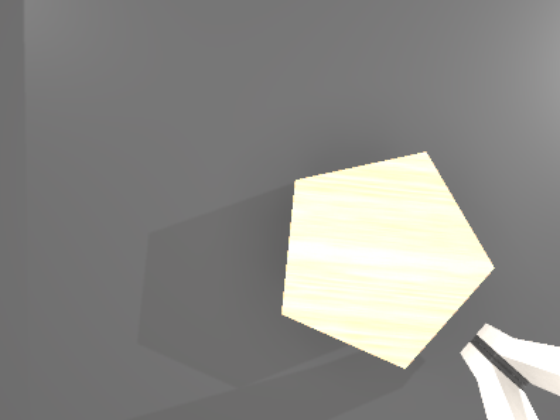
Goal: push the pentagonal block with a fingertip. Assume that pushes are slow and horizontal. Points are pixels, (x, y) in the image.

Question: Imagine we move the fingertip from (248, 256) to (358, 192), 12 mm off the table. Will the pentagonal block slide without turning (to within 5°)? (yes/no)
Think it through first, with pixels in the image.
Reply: In the image, it goes mostly right.
The center of mass is at (372, 248). Projected to the push's height, it's at (369, 245).
The push's line passes above the center of mass.
Pushing right, above the center of mass, turns it clockwise.
Answer: no
